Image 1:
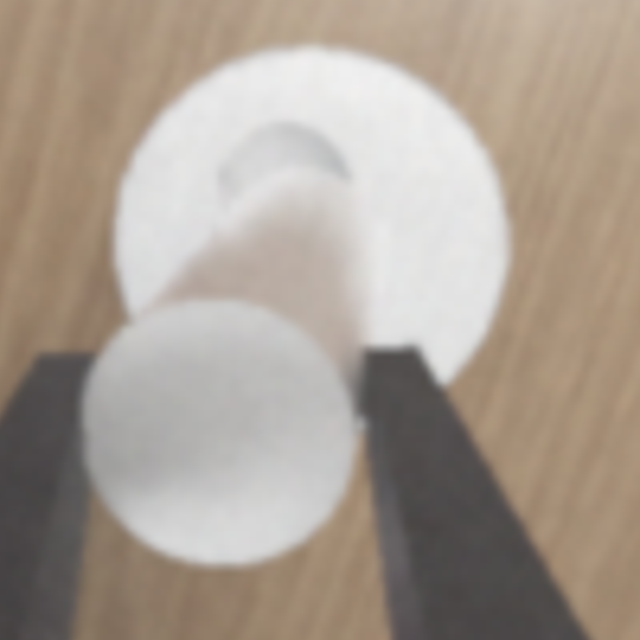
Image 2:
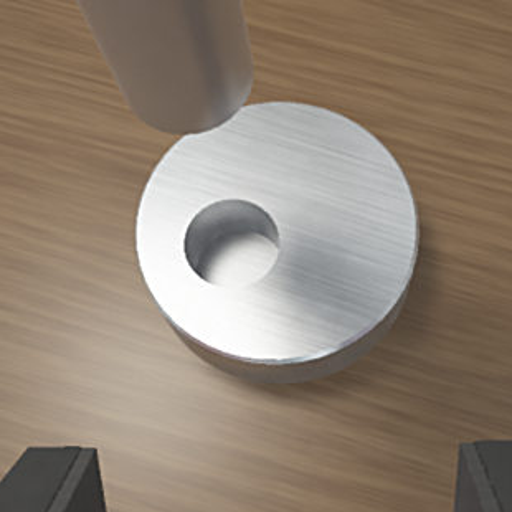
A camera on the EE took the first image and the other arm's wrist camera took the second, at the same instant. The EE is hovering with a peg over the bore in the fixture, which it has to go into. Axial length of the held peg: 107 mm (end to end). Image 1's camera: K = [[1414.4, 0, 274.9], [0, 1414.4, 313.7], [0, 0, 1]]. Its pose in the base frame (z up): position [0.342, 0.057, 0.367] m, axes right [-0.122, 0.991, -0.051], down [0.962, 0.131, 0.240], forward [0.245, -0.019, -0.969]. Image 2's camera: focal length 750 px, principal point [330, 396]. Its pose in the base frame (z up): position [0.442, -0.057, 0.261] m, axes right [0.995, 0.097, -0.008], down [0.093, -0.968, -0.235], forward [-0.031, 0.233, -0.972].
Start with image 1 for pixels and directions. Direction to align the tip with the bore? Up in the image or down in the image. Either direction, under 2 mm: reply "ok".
ok

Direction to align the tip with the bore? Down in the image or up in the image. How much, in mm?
Up, 0.1 mm

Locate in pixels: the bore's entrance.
[284, 188]

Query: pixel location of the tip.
[303, 253]

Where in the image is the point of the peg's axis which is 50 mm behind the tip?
[273, 316]

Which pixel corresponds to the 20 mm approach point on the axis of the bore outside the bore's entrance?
[280, 202]

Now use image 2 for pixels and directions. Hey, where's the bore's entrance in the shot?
[231, 243]

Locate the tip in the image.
[186, 73]

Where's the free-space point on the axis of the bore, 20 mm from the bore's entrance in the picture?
[222, 215]

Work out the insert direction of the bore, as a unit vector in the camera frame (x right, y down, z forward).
[0.01, 0.23, 0.97]

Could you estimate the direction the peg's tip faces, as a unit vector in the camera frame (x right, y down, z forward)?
[0.01, 0.17, 0.98]

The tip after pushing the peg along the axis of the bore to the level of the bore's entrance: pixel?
[231, 223]

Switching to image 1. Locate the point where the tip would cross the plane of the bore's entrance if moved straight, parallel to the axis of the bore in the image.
[313, 189]

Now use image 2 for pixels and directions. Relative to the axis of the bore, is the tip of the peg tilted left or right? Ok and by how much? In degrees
Right, 1 degree
